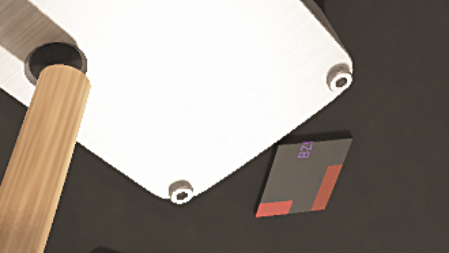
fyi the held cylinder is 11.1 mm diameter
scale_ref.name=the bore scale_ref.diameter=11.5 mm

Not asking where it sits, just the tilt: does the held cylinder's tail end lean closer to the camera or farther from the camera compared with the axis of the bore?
farther

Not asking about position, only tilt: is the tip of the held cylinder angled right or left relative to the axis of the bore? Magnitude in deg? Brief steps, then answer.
Tip at (65, 82)
30 mm back along its center line: (26, 203)
If it were straight, that would be at (76, 190)
The difference has a component of 52.4 px left
At about 5.58 px/mm, that's 52.4 / 5.58 = 9.4 mm
Its tail end leans asin(9.4 / 30) = 18° that way, so its tip points right
Final answer: right, 18 degrees

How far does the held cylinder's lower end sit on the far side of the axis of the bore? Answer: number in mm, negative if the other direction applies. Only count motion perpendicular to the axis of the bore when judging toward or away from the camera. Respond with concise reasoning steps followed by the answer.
Tip at (65, 82), bore at (55, 67)
Gap along the axis ≈ 4.2 mm
Pushed straight in, it lands at (63, 70)
Its miss has a component of 3.8 px farther from the camera
Scale that way ≈ 3.65 px/mm
Offset = 3.8 / 3.65 = 1.0 mm
Final answer: 1.0

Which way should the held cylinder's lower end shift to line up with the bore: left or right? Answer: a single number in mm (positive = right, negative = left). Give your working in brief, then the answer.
Tip at (65, 82), bore at (55, 67)
Gap along the axis ≈ 4.2 mm
Pushed straight in, it lands at (63, 70)
Its miss has a component of 7.4 px right
Scale that way ≈ 4.71 px/mm
Offset = 7.4 / 4.71 = 1.6 mm
Final answer: -1.6
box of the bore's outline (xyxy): [29, 45, 82, 87]
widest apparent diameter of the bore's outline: 54 px
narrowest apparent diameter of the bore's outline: 42 px
